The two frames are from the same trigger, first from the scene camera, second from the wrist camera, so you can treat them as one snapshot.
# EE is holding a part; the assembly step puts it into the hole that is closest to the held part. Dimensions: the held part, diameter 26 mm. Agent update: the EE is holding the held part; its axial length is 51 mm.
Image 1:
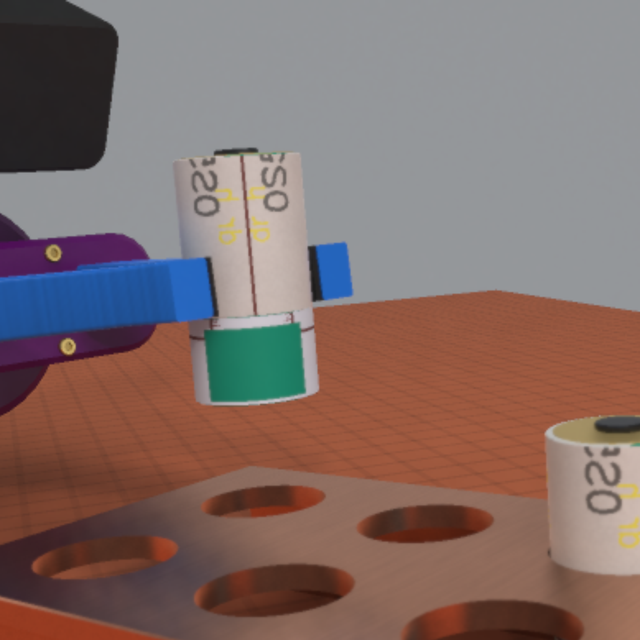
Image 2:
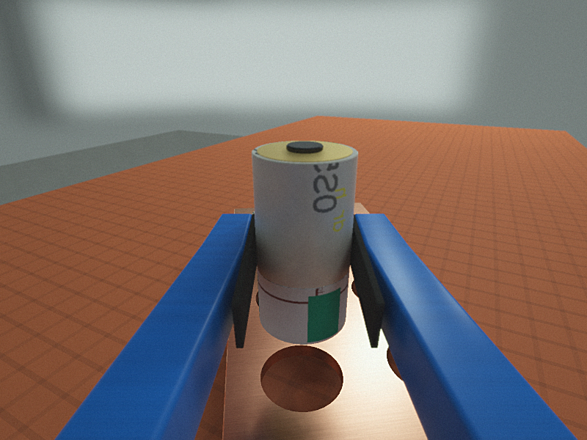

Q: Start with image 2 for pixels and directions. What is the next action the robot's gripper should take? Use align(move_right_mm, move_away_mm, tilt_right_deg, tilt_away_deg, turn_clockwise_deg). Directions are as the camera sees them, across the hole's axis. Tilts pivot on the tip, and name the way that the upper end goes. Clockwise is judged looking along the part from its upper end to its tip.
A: align(0.0, -1.4, 0, 0, 0)
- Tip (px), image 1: (257, 395)
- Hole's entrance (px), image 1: (263, 500)
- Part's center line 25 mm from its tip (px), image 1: (247, 277)
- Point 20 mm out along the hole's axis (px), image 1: (255, 409)
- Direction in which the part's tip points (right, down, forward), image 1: [0.07, 0.98, 0.17]
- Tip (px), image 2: (302, 314)
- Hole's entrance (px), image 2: (301, 375)
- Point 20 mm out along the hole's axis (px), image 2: (302, 326)
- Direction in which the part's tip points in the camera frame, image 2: [0.00, 0.92, 0.40]
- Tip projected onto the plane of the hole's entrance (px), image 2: (301, 371)
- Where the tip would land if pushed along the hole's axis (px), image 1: (267, 501)
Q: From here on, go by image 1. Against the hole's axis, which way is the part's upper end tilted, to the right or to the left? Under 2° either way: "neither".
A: neither
